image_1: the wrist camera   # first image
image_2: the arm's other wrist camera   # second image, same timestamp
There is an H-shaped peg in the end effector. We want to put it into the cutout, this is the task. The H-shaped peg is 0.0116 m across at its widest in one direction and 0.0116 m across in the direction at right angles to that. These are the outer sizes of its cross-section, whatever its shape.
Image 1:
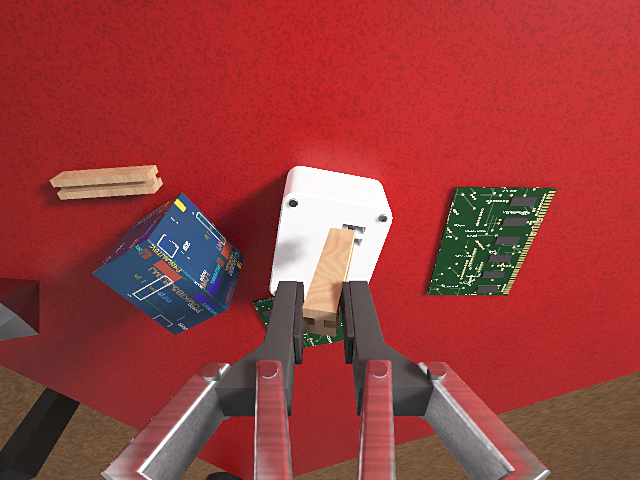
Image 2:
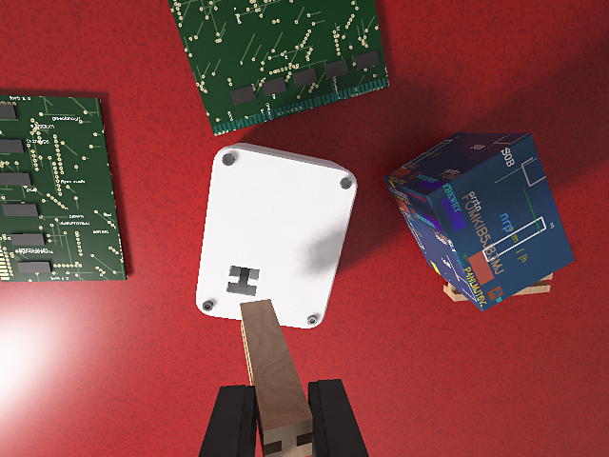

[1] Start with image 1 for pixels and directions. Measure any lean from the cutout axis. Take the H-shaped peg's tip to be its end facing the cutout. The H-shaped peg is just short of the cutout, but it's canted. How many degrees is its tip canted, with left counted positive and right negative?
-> -11.2°

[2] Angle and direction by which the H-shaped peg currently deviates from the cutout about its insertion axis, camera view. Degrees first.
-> 11.7° counterclockwise

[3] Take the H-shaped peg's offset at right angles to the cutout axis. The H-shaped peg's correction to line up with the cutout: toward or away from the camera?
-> Away

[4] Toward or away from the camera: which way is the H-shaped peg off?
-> Toward the camera

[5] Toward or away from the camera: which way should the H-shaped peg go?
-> Away from the camera

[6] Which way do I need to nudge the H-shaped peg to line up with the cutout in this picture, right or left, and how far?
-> Right, 4.7 mm

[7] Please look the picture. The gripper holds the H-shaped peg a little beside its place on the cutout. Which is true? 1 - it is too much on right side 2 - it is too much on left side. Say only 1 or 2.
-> 2

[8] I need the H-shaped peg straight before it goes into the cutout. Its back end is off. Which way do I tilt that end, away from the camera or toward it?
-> Away from the camera.
